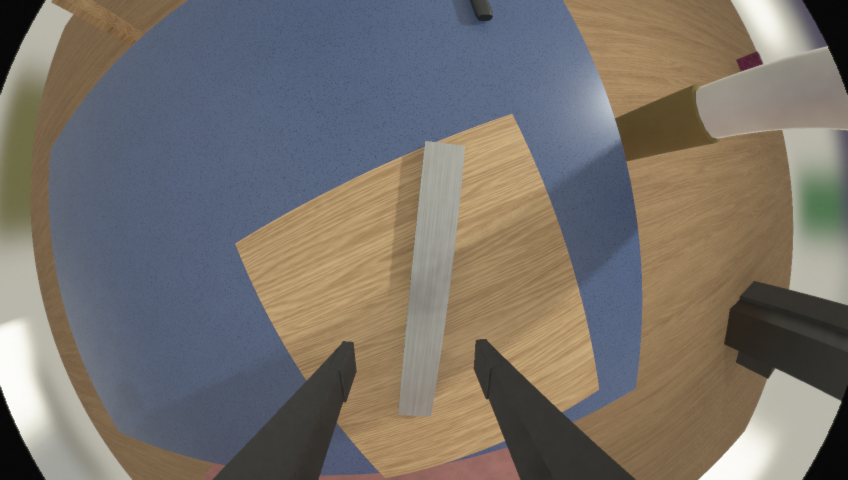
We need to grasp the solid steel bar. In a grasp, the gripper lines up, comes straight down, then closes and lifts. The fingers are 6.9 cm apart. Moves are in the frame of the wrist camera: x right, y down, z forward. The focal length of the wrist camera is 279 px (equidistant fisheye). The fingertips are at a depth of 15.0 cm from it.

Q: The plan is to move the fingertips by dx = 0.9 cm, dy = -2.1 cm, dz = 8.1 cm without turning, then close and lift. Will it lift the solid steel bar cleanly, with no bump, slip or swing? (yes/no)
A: yes

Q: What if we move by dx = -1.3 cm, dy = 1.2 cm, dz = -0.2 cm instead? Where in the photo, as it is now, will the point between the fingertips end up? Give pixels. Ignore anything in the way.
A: (392, 376)
